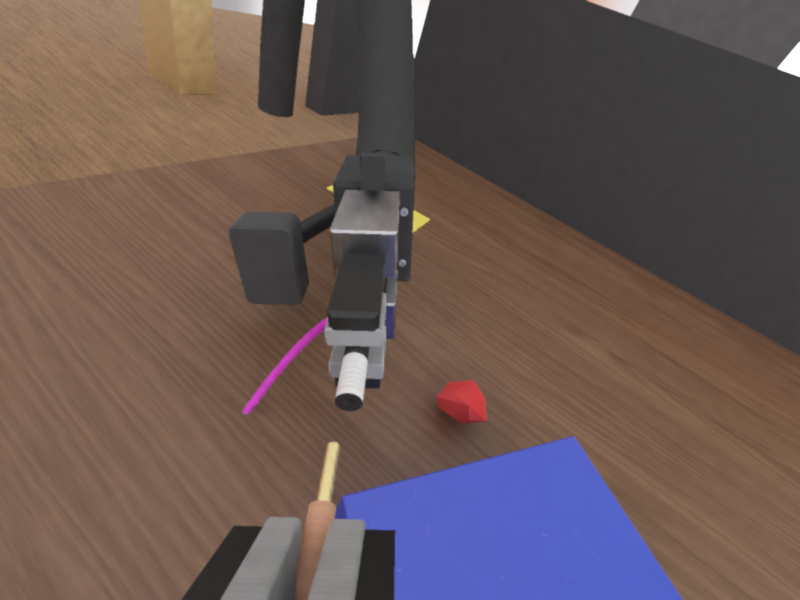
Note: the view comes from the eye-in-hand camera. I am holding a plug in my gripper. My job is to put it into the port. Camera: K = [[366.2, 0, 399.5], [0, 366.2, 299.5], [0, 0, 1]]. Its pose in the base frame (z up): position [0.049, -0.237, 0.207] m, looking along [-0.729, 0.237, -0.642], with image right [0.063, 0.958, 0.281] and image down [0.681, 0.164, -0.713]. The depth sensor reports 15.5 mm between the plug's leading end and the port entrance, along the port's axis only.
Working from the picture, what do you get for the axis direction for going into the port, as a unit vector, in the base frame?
[-0.99, 0.11, -0.10]
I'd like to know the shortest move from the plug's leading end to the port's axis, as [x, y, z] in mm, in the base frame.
[0.2, 2.4, 0.7]
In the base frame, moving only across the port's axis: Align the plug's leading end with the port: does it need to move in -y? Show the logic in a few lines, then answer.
Move right ≈ 2.4 mm, along [0.10, 0.99, 0.09]
Move away from the camera ≈ -0.4 mm, along [0.11, 0.08, -0.99]
y: 2.4 × 0.99 + -0.4 × 0.08 = 2.3 mm
So: No
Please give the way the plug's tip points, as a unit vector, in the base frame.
[-0.99, 0.11, -0.10]
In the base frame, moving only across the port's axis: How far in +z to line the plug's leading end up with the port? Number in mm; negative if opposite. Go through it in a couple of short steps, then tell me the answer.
Move right ≈ 2.4 mm, along [0.10, 0.99, 0.09]
Move away from the camera ≈ -0.4 mm, along [0.11, 0.08, -0.99]
z: 2.4 × 0.09 + -0.4 × -0.99 = 0.6 mm
So: 0.6
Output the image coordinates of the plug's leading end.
(333, 444)
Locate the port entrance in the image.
(348, 402)
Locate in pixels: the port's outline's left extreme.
(342, 401)
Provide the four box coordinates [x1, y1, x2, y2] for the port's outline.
[342, 398, 355, 406]
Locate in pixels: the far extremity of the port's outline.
(348, 406)
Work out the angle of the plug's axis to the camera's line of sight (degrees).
58 degrees
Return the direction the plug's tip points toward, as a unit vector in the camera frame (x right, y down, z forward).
[0.02, -0.59, 0.81]
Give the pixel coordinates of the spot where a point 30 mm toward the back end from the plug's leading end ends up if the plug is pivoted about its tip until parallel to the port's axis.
(313, 560)
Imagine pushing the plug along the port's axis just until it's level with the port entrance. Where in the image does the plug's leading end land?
(341, 402)
